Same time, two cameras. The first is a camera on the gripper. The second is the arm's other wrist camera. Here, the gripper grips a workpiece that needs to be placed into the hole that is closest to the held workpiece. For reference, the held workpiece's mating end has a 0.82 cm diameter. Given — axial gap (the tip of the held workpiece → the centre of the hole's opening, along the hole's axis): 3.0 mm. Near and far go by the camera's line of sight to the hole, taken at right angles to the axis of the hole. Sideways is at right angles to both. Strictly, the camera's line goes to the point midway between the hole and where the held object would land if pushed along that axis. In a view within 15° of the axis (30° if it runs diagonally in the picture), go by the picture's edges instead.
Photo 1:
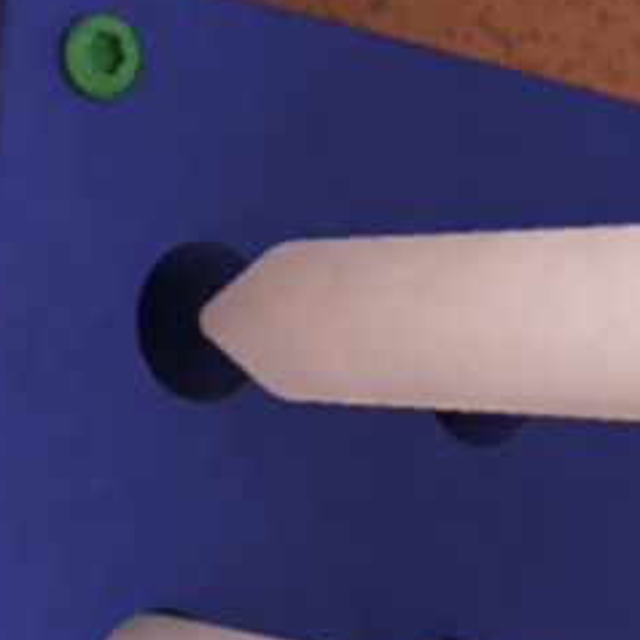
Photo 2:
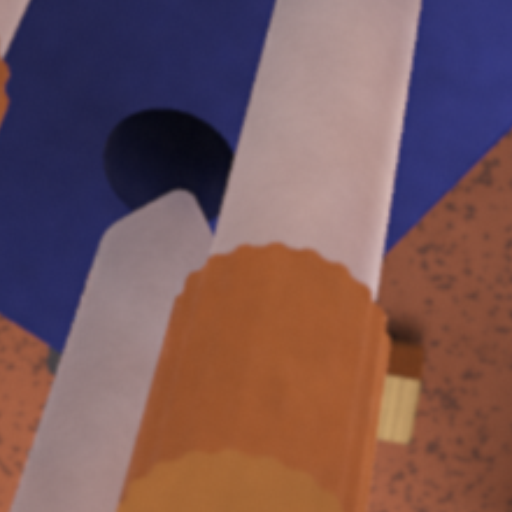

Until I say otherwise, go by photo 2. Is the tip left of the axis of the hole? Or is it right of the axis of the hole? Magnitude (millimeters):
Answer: 1.3 mm right

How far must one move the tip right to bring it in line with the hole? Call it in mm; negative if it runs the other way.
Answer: -1.3
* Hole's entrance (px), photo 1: (203,321)
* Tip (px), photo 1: (216,320)
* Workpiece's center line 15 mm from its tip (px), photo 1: (399,321)
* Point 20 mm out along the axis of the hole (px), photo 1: (448,322)
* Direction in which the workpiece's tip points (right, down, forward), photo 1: [-0.46, 0.02, 0.89]
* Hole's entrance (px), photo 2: (171,168)
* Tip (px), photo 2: (181,203)
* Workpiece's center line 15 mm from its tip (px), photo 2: (141,339)
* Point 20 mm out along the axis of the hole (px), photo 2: (116,349)
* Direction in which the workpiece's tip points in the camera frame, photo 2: [0.03, -0.71, 0.70]
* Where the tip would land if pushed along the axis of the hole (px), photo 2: (188,179)
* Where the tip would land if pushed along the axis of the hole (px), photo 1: (184,319)
